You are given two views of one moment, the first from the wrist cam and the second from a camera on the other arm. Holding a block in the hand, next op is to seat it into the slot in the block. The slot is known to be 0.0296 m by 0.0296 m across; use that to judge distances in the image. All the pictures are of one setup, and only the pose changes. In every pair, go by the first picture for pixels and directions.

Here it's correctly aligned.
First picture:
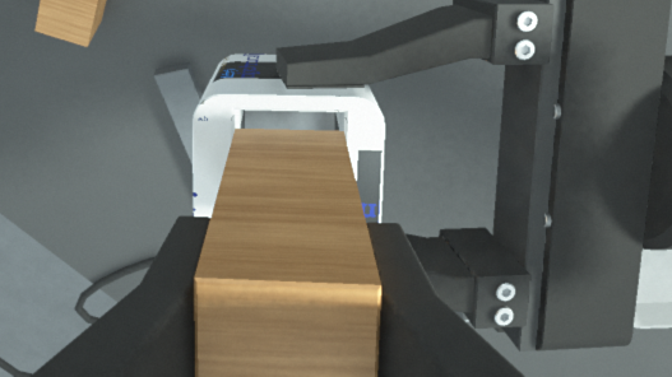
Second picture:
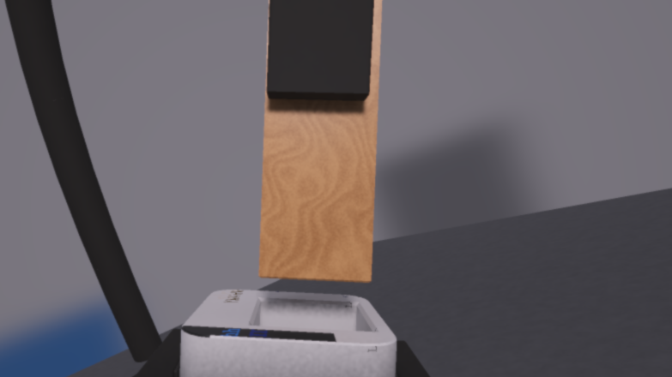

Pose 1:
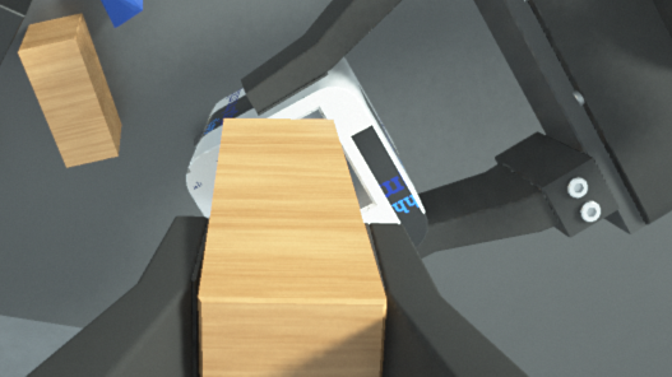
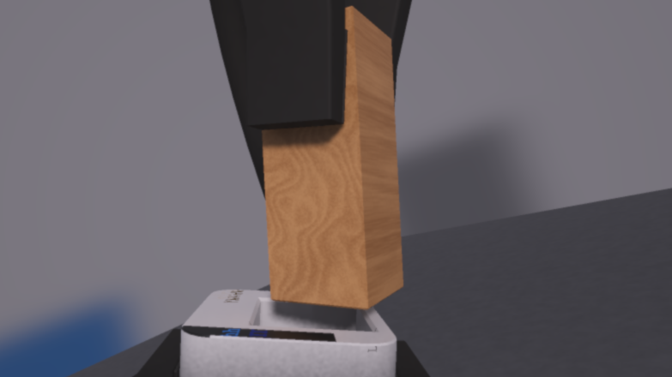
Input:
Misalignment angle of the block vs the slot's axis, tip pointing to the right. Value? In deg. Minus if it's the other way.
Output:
-3

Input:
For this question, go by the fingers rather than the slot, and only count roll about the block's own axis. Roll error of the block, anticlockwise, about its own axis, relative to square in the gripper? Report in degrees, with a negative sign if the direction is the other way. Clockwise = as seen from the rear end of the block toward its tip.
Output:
0

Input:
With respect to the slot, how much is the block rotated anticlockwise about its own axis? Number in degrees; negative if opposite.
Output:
-31

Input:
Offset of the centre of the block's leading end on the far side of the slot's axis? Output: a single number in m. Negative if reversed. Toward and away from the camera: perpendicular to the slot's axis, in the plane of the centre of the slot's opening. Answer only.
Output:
-0.0062

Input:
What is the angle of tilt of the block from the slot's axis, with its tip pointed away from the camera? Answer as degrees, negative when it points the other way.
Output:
-4

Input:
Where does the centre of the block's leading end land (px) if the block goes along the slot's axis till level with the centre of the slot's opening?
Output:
(278, 160)
